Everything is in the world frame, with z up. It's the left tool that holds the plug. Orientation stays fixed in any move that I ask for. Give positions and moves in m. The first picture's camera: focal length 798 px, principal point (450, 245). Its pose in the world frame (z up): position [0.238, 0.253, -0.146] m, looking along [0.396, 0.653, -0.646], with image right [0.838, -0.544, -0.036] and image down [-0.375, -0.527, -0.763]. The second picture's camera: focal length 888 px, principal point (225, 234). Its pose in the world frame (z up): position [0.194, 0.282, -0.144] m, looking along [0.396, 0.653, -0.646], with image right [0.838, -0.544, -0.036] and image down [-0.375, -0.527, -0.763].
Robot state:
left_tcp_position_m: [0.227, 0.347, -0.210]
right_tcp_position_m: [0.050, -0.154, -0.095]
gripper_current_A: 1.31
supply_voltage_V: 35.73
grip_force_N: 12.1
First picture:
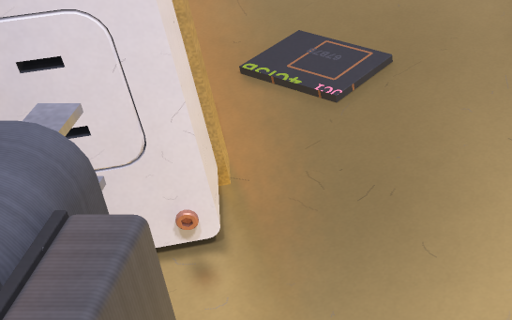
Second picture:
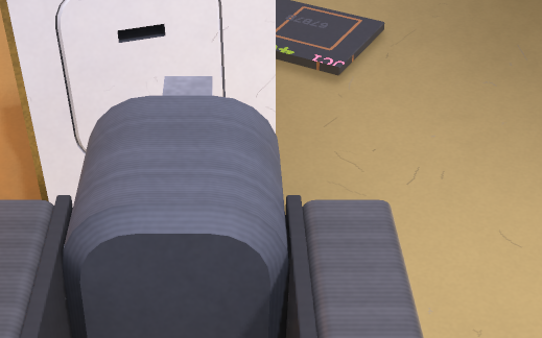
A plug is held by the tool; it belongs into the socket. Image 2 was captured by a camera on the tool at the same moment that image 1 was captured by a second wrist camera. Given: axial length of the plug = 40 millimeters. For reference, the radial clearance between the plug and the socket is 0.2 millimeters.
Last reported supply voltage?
35.73 V
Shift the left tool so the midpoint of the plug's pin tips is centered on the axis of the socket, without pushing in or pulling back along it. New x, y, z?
[0.223, 0.348, -0.209]
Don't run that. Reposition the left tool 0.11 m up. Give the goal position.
[0.227, 0.347, -0.100]
